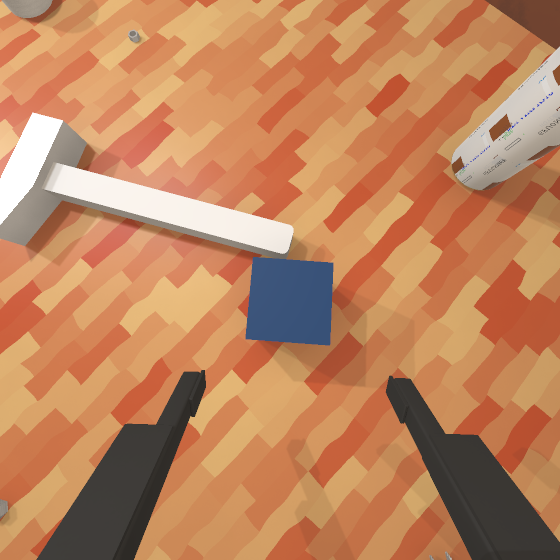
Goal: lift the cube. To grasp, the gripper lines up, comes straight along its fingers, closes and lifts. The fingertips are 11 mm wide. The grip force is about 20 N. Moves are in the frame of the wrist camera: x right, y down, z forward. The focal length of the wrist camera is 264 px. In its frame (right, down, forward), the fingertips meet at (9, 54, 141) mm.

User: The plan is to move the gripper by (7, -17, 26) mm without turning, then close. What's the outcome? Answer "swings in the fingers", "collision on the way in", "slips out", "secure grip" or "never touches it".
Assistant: never touches it

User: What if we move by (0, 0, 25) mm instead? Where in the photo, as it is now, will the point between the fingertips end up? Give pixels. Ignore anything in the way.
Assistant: (293, 365)

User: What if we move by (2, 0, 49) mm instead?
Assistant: (294, 354)

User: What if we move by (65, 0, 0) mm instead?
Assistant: (417, 380)

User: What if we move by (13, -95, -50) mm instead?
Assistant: (342, 161)
